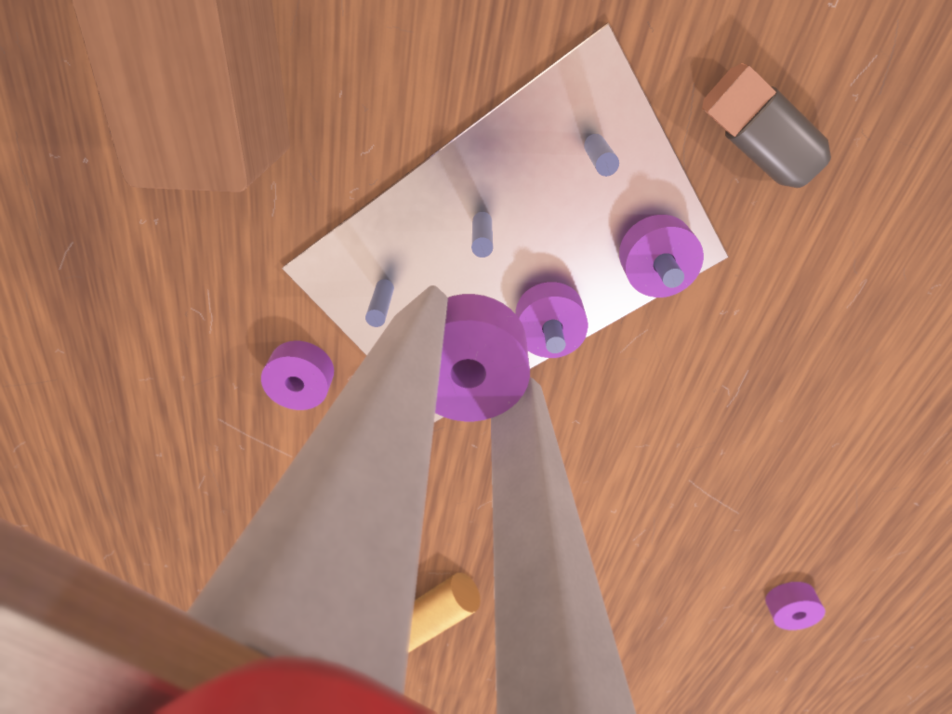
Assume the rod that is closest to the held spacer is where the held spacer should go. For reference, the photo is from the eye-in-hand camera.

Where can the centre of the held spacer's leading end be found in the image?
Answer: (469, 344)
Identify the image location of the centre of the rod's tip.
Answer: (482, 247)
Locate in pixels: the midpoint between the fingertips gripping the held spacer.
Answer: (470, 352)
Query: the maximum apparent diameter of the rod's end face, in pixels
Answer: 22 px
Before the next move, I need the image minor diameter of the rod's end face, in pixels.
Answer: 20 px
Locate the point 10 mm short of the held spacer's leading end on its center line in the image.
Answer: (468, 365)
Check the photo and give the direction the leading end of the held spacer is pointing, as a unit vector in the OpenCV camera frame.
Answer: [0.01, -0.55, 0.83]
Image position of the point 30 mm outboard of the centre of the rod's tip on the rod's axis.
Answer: (482, 285)
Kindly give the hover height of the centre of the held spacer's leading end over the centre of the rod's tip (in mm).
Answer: 67.3 mm
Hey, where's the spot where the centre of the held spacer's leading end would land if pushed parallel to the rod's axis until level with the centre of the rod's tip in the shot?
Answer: (472, 243)
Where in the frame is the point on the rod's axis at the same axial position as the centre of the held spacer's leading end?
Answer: (482, 349)
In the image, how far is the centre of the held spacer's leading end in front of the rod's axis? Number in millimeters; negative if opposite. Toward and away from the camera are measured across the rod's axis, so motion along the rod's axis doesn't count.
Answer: 1.7
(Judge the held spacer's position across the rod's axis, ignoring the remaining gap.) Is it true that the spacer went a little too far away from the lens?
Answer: No
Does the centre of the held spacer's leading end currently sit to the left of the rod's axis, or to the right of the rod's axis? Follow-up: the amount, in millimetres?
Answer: Left, 3.4 mm
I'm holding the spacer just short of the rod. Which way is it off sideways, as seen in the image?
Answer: Left.
